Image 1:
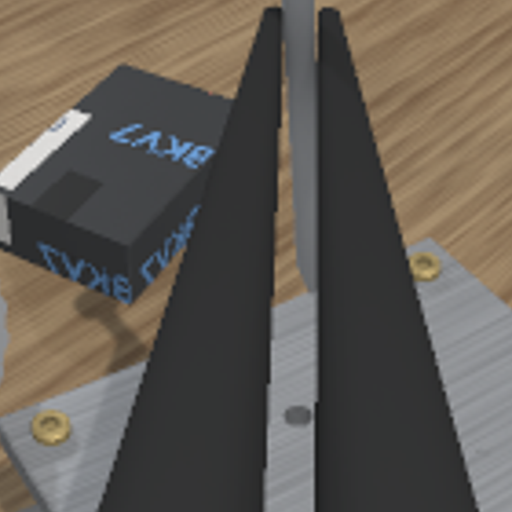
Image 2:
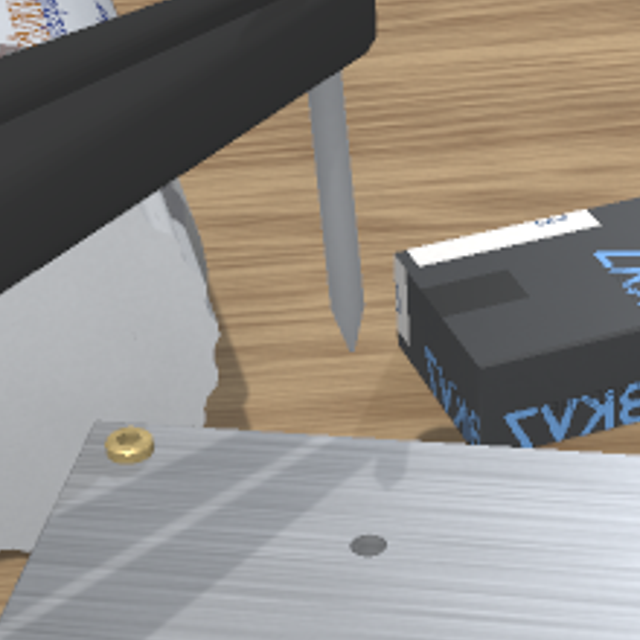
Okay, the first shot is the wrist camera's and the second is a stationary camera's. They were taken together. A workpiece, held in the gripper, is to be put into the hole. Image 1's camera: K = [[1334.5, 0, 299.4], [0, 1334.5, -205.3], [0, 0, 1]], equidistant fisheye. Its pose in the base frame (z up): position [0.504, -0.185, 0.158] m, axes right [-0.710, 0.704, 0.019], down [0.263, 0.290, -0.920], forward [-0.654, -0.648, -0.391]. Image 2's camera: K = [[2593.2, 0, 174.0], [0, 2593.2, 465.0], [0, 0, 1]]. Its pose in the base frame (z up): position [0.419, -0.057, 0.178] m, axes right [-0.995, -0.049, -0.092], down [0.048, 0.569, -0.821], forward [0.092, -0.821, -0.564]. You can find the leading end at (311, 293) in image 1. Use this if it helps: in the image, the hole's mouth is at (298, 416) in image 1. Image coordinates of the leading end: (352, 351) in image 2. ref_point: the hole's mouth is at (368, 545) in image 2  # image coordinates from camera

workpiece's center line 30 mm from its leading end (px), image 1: (301, 81)
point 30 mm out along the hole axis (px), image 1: (303, 245)
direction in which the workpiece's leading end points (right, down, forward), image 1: [0.04, 0.92, 0.38]
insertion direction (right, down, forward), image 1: [-0.02, 0.92, 0.39]
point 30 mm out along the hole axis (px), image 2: (352, 282)
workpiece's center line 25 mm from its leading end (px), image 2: (326, 103)
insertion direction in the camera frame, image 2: [0.09, 0.82, 0.56]
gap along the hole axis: 24 mm
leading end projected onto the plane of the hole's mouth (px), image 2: (365, 557)
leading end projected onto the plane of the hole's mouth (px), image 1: (307, 425)
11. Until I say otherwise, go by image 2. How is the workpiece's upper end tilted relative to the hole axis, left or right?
left
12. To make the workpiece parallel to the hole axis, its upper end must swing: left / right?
right
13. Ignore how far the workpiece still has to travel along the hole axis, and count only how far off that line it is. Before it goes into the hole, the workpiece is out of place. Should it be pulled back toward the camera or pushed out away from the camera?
Pushed out
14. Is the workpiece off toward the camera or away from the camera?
toward the camera
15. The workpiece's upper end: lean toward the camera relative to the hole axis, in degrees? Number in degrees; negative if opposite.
-3
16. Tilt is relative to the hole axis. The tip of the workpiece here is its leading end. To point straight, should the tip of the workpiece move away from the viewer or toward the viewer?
away
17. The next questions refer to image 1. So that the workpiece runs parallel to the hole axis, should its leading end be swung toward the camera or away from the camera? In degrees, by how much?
0°
